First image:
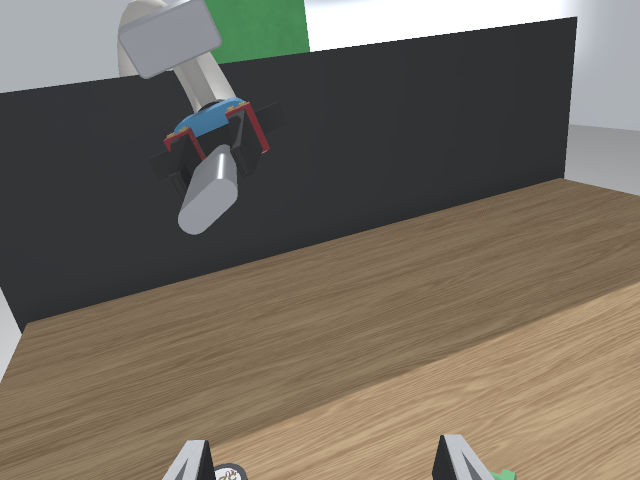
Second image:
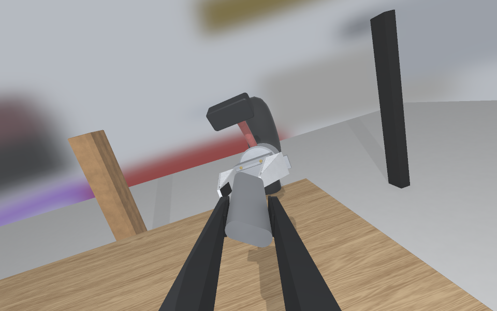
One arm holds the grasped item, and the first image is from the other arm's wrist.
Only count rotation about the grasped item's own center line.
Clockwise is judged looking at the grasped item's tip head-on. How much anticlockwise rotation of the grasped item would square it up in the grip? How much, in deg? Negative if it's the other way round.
-19
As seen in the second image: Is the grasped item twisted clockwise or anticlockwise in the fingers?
clockwise
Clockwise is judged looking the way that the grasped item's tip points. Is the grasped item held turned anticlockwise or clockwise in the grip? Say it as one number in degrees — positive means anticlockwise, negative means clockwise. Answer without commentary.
-19
